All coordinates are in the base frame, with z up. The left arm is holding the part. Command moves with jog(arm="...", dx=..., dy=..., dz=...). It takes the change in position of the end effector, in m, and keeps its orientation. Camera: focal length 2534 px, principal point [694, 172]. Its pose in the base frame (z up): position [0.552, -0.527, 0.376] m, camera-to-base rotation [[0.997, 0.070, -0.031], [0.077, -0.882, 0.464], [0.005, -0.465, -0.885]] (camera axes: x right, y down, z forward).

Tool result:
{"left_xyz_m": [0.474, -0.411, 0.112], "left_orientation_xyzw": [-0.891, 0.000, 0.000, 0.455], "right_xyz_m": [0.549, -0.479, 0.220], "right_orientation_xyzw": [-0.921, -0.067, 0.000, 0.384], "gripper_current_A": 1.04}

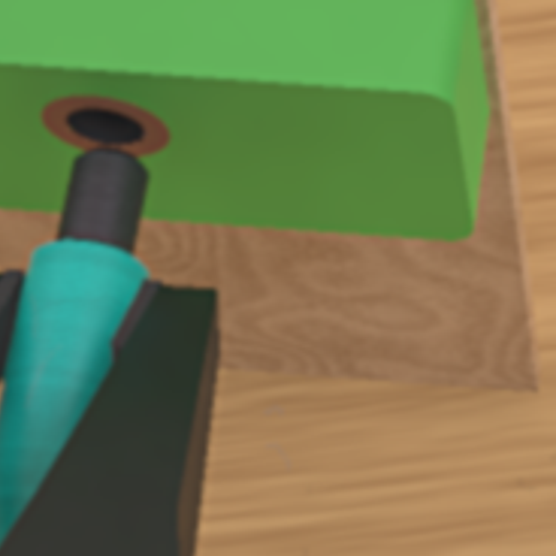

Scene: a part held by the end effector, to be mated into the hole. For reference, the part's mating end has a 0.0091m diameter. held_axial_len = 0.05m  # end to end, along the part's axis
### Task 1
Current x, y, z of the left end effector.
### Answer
[0.474, -0.411, 0.112]
